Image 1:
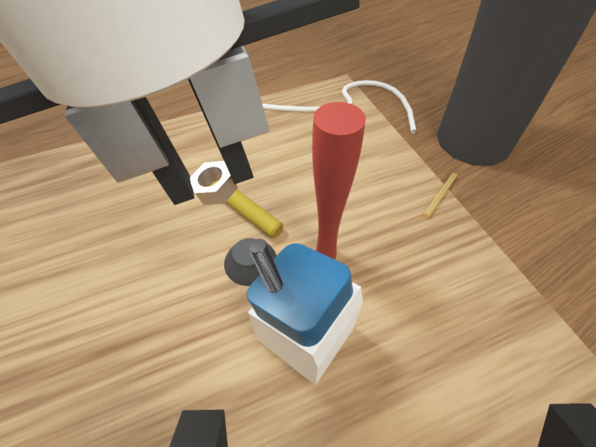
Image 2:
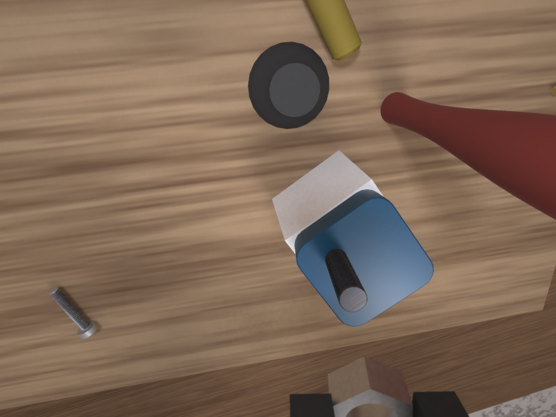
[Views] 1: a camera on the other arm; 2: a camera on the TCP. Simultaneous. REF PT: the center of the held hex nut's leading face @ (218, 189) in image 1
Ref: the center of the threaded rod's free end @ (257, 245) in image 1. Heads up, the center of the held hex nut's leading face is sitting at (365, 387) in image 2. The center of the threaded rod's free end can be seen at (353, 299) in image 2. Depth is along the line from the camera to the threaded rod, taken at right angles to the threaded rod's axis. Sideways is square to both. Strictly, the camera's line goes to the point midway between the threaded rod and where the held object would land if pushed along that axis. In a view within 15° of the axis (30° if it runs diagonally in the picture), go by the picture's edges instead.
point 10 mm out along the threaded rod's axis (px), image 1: (251, 232)
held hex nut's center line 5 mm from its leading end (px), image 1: (213, 182)
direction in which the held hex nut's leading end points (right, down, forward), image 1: [0.22, 0.54, 0.81]
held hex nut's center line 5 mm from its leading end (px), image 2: (368, 407)
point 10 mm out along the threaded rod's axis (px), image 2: (359, 315)
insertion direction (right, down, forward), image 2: [-0.01, -0.24, 0.97]
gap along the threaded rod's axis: 40.4 mm
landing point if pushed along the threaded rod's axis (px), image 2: (336, 299)
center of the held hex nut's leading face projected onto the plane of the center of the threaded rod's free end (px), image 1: (246, 249)

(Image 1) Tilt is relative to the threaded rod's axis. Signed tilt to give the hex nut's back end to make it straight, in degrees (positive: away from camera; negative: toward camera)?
+8.2°

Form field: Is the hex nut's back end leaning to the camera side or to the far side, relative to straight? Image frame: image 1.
The back end leans 8.2° to the camera side.

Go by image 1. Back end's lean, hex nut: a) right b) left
b

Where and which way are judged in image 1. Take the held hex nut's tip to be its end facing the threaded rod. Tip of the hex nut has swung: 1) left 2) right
2
